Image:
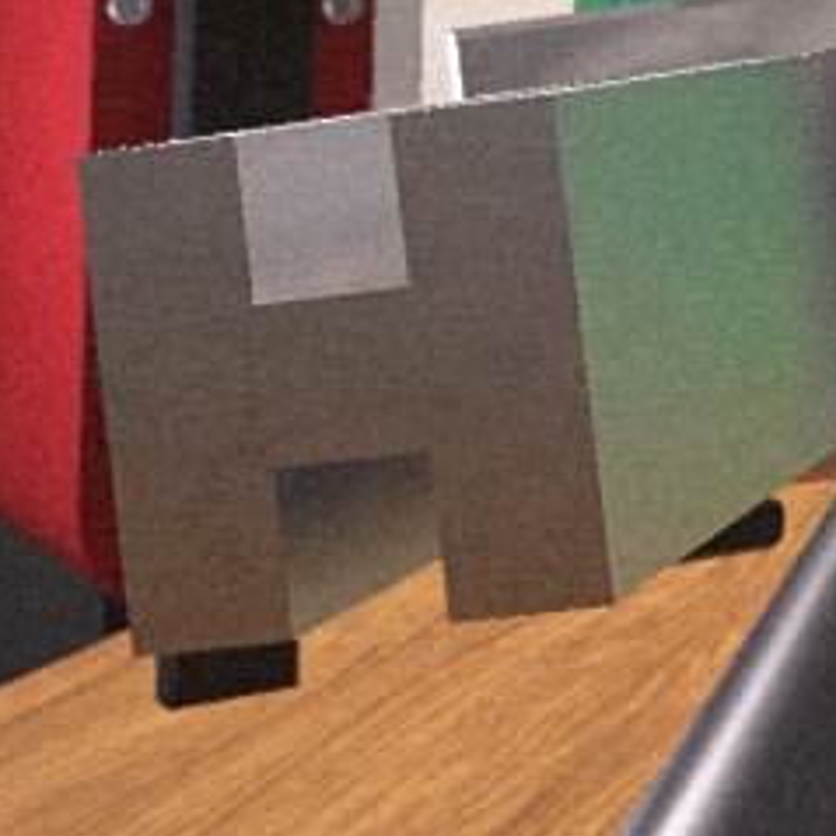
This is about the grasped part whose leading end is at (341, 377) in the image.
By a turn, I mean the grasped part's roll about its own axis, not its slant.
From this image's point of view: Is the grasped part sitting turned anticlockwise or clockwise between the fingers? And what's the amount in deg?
anticlockwise, 9°

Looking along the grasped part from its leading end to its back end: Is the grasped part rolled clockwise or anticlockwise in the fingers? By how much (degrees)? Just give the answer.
anticlockwise, 9°
